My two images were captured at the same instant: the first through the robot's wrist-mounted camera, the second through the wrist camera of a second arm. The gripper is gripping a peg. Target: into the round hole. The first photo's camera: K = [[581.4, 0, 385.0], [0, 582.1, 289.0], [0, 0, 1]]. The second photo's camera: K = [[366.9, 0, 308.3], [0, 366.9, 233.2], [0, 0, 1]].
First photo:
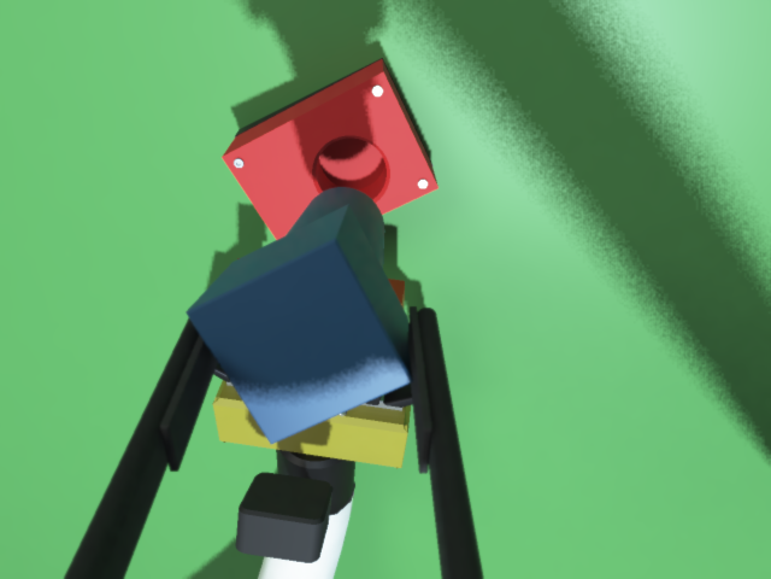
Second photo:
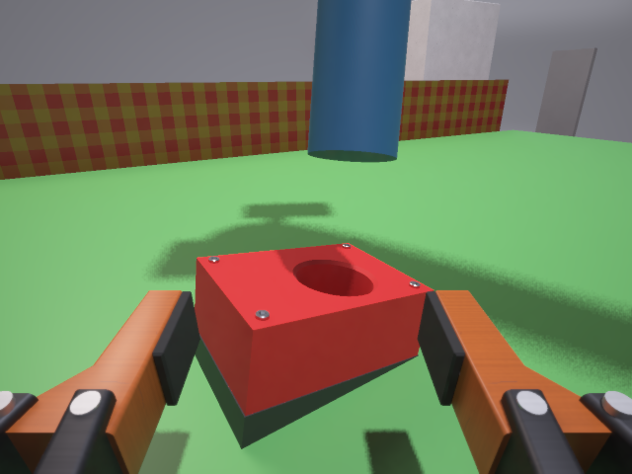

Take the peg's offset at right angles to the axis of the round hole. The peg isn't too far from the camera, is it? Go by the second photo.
No, it isn't.

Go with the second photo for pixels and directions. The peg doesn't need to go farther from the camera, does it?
Yes, it does.

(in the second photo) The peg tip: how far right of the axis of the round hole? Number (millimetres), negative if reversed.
-0.9

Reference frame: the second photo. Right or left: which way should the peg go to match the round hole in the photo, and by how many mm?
Right, 0.9 mm

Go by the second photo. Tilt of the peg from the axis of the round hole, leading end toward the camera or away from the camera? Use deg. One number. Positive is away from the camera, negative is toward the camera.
-11.7
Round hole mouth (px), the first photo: [351, 174]
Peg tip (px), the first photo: [343, 228]
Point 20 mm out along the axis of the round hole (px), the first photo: [350, 190]
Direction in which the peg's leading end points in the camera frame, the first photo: [0.01, -0.32, 0.95]
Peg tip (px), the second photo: [351, 156]
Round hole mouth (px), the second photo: [335, 276]
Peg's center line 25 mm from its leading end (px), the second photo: [357, 84]
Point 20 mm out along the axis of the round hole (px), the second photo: [342, 229]
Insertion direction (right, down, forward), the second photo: [-0.12, 0.95, 0.30]
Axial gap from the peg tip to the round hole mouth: 48.3 mm
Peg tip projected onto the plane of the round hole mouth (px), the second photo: [332, 280]
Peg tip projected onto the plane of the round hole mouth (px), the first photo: [347, 183]

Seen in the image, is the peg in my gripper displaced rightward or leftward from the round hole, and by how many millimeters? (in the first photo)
Leftward, 1.5 mm

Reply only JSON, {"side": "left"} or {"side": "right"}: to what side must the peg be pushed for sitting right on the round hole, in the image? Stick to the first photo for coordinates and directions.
{"side": "right"}

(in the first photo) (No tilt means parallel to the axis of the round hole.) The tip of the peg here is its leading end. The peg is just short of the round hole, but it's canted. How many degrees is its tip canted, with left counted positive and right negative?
-3.1°

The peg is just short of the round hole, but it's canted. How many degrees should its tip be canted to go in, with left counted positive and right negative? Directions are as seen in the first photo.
+3.1°
